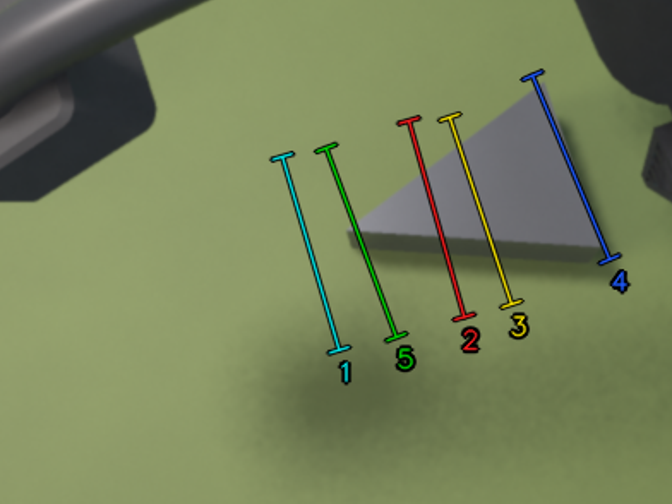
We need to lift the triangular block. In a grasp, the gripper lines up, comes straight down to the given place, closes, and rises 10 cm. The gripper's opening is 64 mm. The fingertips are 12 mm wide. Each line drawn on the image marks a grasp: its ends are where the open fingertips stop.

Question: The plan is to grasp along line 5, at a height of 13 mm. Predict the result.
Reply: It's held firmly, and lifts cleanly.
